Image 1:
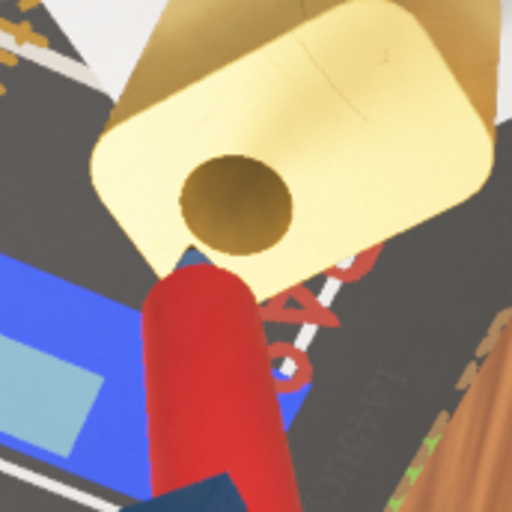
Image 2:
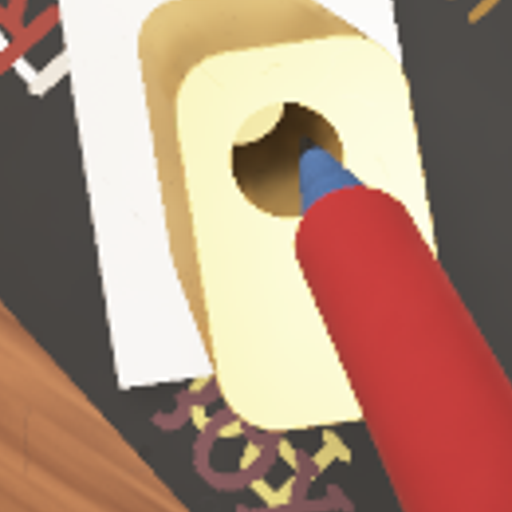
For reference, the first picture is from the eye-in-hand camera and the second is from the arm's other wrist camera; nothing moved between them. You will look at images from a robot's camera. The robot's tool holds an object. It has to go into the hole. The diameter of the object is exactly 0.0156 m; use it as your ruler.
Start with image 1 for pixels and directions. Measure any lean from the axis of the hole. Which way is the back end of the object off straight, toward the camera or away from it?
Toward the camera, by 12°.
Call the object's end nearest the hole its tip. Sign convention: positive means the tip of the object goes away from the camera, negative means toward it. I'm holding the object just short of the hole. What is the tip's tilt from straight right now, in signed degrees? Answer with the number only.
12
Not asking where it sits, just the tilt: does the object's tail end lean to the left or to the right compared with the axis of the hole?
Right
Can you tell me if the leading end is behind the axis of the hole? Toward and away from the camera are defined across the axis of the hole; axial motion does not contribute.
Yes
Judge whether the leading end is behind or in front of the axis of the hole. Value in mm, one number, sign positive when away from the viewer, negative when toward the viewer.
3.3
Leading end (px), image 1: [191, 248]
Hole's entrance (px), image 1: [236, 206]
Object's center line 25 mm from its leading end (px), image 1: [200, 317]
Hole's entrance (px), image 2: [287, 160]
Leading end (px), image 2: [304, 140]
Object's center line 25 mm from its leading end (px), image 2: [354, 240]
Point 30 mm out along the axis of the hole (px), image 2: [336, 221]
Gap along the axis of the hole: 10.2 mm
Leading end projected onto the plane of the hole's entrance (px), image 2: [289, 123]
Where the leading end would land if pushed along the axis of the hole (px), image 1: [202, 215]
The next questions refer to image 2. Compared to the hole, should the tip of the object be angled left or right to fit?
Right.
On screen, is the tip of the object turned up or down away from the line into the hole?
up
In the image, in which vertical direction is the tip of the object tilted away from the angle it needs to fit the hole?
Up
